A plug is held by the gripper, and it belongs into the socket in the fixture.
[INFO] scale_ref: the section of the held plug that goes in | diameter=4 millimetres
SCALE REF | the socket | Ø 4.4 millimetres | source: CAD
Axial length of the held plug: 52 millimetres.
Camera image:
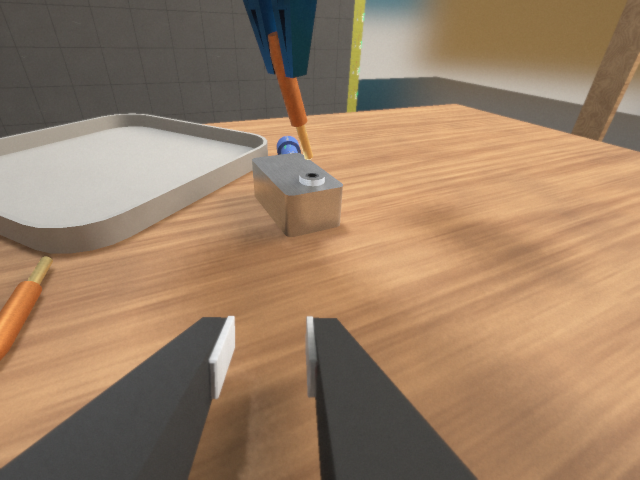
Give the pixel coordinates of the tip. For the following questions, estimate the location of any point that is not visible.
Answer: (309, 158)
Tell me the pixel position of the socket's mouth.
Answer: (312, 175)
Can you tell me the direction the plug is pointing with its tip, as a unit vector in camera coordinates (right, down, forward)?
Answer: [0.21, 0.66, 0.72]
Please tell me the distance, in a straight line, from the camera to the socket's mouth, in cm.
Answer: 16.7 cm
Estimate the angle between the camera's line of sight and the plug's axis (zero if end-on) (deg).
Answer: 57.5 degrees
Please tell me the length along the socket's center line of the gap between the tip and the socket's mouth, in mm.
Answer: 9.4 mm
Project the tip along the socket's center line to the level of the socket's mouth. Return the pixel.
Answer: (308, 177)
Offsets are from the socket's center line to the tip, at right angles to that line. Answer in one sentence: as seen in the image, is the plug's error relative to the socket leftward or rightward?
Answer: Its error is leftward.
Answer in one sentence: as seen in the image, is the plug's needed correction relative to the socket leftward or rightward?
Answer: Its needed correction is rightward.
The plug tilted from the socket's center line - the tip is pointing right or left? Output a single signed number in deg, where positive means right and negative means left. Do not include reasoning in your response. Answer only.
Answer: 14.4
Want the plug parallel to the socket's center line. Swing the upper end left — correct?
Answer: no
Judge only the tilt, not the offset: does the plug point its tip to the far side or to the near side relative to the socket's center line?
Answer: far side
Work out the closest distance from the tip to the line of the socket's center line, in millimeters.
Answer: 3.1 mm
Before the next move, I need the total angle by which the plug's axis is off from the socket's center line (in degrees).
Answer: 20.4 degrees
